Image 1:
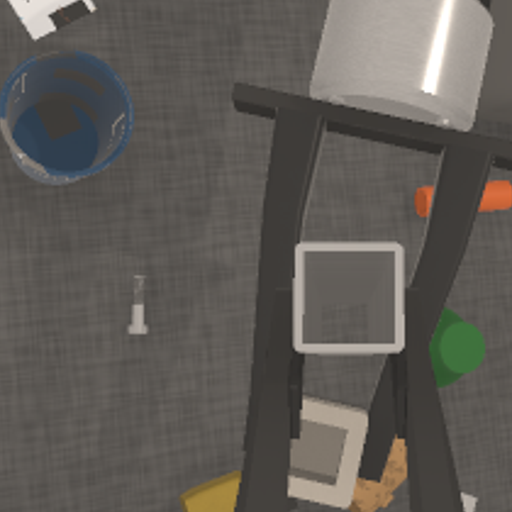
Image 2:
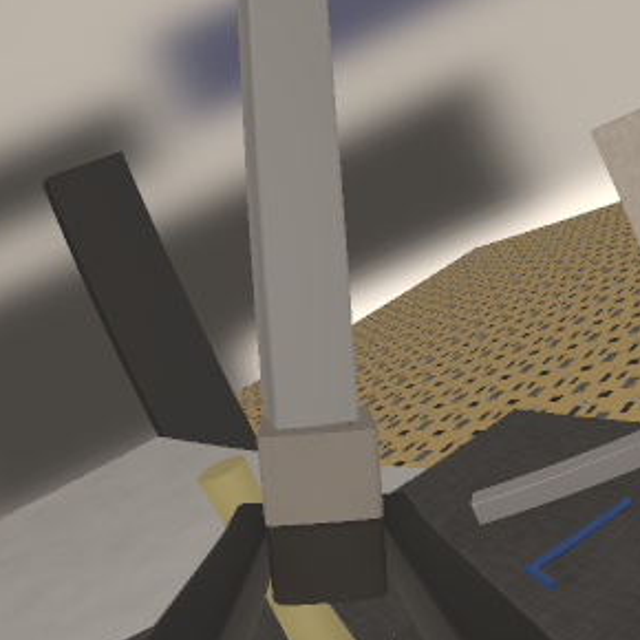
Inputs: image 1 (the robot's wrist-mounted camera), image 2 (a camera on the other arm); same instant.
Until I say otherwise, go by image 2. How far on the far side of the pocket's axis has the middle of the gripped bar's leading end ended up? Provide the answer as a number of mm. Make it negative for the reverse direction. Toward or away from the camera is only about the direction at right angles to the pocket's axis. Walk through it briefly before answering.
Leading end at (309, 416), pocket at (316, 420)
Gap along the axis ≈ 8.7 mm
Pushed straight in, it lands at (313, 461)
Its miss has a component of 40.6 px toward the camera
Scale that way ≈ 1.15 px/mm
Offset = 40.6 / 1.15 = 35.3 mm
=> -35.3

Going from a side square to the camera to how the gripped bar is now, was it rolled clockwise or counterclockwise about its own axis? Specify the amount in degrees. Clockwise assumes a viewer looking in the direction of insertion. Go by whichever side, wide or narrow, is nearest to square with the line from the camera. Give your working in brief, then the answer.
Across its leading end, its midline runs from (269, 421) to (349, 411)
Square to the camera, that would run from (268, 419) to (350, 413)
So it's rolled about 12° counterclockwise
=> Counterclockwise, 12°

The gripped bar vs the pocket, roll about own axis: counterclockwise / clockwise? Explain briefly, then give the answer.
Across its leading end, its midline runs from (269, 421) to (349, 411)
Matched to the pocket, that would run from (268, 419) to (350, 413)
So it's rolled about 13° counterclockwise
=> Counterclockwise

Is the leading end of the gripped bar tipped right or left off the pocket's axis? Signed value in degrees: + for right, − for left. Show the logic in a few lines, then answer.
Leading end at (309, 416)
50 mm back along its center line: (289, 145)
If it were straight, that would be at (290, 145)
The difference has a component of 0.7 px left
At about 5.43 px/mm, that's 0.7 / 5.43 = 0.1 mm
Its tail end leans asin(0.1 / 50) = 0° that way
=> 0
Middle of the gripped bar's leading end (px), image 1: (345, 326)
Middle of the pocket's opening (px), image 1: (313, 451)
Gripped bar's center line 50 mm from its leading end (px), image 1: (346, 320)
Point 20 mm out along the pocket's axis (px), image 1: (311, 459)
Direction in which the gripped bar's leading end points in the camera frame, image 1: [0.00, 0.14, 0.99]
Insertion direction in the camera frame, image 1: [0.00, 0.14, 0.99]
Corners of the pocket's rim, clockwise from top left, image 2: (283, 415), (348, 411), (352, 425), (281, 430)
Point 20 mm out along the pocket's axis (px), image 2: (309, 337)
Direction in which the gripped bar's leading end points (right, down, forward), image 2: [0.07, 0.99, -0.12]
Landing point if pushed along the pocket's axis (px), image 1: (345, 327)

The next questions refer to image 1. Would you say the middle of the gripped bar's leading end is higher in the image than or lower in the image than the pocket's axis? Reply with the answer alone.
Higher

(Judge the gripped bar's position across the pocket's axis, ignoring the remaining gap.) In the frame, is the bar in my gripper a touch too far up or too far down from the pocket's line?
up
